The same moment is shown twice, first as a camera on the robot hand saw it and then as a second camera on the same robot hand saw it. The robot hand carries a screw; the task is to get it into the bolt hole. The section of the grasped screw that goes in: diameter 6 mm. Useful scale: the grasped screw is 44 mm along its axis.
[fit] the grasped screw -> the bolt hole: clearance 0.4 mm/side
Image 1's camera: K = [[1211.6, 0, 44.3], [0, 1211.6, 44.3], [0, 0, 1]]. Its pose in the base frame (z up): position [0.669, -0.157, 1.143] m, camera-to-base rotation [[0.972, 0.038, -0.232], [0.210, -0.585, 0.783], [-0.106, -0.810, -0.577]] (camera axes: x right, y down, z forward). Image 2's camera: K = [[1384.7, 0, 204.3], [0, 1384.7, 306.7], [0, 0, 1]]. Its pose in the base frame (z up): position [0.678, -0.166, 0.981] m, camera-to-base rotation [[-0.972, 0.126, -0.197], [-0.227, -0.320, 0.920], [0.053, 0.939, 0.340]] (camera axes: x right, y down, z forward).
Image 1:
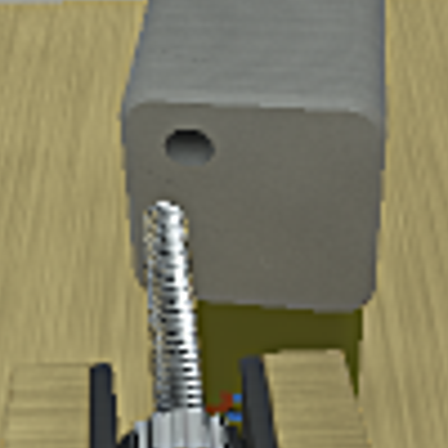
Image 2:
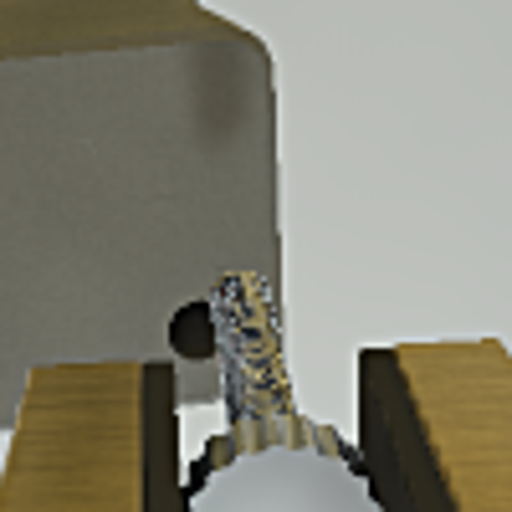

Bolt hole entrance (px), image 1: (189,147)
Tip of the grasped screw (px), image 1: (164,218)
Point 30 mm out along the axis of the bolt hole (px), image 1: (159,312)
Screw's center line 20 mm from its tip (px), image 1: (172,325)
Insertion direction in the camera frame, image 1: [0.21, -0.59, 0.78]
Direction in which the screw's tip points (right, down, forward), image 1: [0.03, -0.54, 0.84]
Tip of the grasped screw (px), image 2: (239,296)
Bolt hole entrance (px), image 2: (199,330)
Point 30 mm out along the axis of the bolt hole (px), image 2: (276,447)
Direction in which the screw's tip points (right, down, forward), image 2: [-0.05, -0.39, 0.92]
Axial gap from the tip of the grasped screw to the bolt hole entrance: 7.9 mm
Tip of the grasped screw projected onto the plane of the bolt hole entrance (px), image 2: (221,273)
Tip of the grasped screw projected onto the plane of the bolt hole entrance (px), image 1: (171,180)

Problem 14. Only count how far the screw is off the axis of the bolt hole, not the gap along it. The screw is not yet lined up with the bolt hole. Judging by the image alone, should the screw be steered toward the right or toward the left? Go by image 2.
Toward the left

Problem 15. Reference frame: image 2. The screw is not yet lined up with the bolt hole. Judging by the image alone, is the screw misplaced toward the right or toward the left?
Toward the right

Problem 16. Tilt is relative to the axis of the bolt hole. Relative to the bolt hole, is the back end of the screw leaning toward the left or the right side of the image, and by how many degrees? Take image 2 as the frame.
Toward the left side, 10 degrees

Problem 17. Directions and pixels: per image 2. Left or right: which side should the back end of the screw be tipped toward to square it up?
Right

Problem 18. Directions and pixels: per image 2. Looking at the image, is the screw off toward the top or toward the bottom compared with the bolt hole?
It's off toward the top of the image.

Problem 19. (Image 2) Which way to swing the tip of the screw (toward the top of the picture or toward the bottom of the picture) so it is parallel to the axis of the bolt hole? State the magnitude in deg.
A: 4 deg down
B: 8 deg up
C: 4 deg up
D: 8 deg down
A
